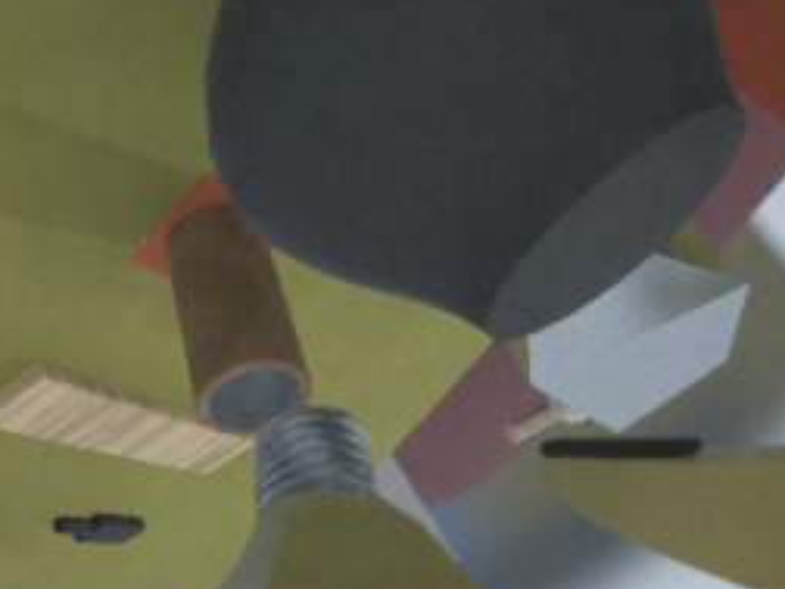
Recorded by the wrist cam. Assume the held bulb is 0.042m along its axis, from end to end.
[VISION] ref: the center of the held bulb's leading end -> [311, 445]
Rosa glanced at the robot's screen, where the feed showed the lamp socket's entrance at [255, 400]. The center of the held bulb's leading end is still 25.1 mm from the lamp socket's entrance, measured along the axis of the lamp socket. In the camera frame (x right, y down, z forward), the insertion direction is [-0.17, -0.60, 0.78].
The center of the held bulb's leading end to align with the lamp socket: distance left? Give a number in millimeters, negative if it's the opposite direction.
+5.6
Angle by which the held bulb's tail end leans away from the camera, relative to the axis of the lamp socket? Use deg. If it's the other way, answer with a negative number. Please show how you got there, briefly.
If it were straight, the held bulb would be seen about 56° from end-on
It's seen about 44° from end-on
Its tail end leans 56 - 44 = 12° towards the camera, so its leading end points away from the camera
Final answer: -12
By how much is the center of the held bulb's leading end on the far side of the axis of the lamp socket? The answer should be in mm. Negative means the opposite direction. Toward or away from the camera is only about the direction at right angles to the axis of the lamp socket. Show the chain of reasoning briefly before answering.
Leading end at [311, 445], lamp socket at [255, 400]
Gap along the axis ≈ 25.1 mm
Pushed straight in, it lands at [267, 297]
Its miss has a component of 95.5 px towards the camera
Scale that way ≈ 4.44 px/mm
Offset = 95.5 / 4.44 = 21.5 mm
Final answer: -21.5
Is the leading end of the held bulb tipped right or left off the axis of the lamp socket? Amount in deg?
8° right
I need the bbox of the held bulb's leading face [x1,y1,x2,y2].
[254, 402, 367, 484]
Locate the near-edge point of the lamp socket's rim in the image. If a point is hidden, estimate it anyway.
[246, 371]
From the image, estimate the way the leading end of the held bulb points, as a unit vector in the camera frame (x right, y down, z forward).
[0.02, -0.45, 0.89]
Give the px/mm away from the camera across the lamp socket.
3.9
